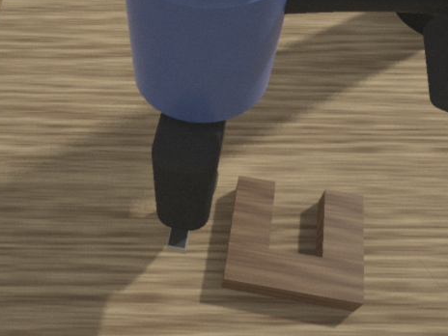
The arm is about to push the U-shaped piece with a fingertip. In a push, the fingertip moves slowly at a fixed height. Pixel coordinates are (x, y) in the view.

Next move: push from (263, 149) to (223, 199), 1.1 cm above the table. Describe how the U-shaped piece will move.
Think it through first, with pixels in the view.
In the view, it goes mostly down.
The center of mass is at (293, 246).
The push's line passes left of the center of mass.
Pushing down, left of the center of mass, turns it counterclockwise.
Answer: It slides, and turns counterclockwise by about 20° (seen from above).
